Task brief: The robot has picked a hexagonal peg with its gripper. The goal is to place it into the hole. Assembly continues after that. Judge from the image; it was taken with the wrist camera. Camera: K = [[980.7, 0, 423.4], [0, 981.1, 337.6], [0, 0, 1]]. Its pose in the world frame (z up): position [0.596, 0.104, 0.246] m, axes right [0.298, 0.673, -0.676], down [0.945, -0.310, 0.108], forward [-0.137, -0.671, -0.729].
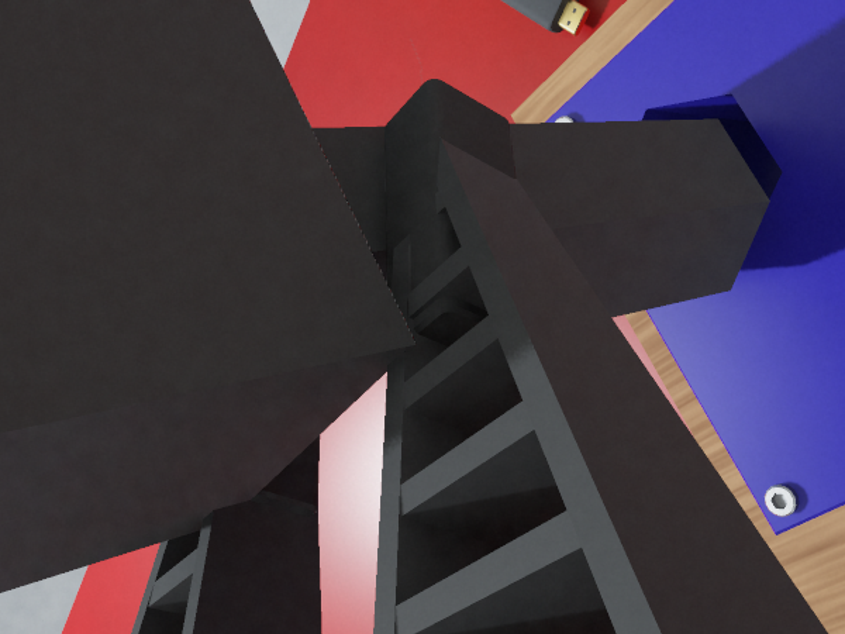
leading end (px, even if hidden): (686, 209)
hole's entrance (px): (691, 182)
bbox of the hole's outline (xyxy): [616, 95, 777, 264]
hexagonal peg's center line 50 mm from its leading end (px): (501, 232)
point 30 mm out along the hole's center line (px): (608, 181)
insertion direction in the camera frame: [0.68, -0.11, 0.73]
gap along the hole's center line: 7.4 mm
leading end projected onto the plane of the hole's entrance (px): (704, 208)
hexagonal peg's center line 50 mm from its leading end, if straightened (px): (526, 213)
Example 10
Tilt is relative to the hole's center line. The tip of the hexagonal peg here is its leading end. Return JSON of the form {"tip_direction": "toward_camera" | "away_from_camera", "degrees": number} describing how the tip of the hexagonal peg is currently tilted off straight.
{"tip_direction": "toward_camera", "degrees": 5.9}
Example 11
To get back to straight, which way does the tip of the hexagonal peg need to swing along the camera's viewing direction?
Away from the camera
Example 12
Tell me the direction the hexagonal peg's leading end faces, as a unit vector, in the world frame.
[-0.01, 0.12, -0.99]
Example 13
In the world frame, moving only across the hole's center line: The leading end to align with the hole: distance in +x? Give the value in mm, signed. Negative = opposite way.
-5.7
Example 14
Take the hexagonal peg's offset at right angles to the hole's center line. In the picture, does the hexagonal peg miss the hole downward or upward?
It misses downward in the picture.
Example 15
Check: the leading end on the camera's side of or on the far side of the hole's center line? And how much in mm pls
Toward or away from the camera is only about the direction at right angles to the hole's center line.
camera's side, 2.8 mm
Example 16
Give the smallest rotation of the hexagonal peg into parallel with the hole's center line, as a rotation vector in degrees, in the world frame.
[-7, -1, 0]
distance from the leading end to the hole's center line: 5.8 mm
